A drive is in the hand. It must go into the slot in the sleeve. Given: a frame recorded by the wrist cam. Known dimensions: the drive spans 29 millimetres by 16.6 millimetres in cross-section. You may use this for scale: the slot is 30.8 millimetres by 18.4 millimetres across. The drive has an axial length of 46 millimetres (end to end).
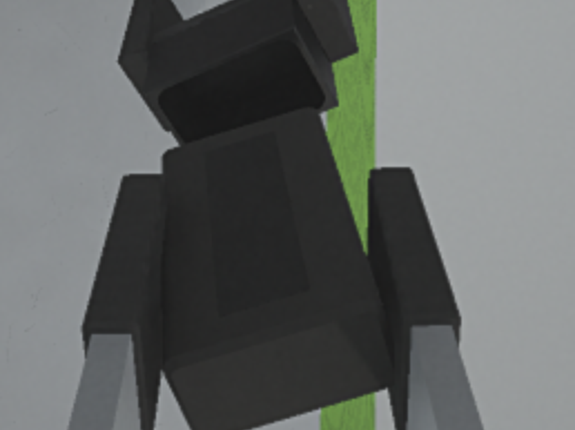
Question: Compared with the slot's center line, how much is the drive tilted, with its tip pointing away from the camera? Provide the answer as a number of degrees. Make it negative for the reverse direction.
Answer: 3
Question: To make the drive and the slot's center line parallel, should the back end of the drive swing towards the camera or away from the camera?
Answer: Away
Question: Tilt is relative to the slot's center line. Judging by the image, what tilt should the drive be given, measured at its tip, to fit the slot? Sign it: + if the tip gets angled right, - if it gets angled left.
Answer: 6°
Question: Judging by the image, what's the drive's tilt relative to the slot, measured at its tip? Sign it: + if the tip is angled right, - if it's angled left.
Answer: -6°
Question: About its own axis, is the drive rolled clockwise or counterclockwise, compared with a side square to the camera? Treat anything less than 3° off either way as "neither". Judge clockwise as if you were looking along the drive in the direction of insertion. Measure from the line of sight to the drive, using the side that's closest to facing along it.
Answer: Counterclockwise
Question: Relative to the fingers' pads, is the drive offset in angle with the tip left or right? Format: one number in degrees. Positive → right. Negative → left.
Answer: -6
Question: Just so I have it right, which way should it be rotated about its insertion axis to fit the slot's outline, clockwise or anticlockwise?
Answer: Anticlockwise
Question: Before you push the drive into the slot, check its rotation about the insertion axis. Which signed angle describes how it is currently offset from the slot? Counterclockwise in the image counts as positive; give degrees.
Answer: -11°
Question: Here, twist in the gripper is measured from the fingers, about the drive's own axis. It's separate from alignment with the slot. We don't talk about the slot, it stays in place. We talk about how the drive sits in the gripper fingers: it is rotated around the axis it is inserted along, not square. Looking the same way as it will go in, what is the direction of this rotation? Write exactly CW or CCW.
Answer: CCW
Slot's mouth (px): (241, 99)
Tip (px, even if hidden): (249, 161)
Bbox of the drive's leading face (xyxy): [165, 107, 330, 213]
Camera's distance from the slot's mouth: 16.4 cm
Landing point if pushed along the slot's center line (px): (249, 100)
